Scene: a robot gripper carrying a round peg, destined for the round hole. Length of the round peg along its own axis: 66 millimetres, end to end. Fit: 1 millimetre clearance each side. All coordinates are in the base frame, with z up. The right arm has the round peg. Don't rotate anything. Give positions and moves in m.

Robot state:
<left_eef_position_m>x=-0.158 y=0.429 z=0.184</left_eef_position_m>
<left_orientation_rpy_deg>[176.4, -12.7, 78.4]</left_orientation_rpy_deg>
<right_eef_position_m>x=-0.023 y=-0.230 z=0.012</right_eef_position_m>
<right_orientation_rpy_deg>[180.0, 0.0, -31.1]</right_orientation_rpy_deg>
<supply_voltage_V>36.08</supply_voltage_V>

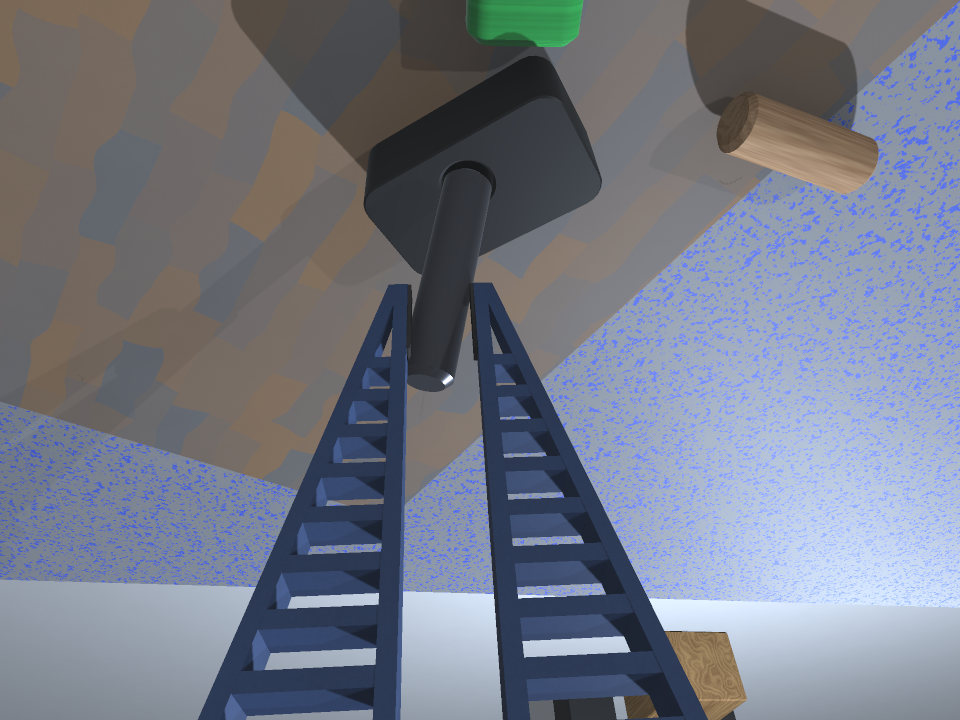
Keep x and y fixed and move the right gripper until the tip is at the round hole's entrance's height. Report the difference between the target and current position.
x=0.000 y=0.000 z=-0.010

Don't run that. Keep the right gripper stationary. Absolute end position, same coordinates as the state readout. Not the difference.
x=-0.023 y=-0.230 z=0.012
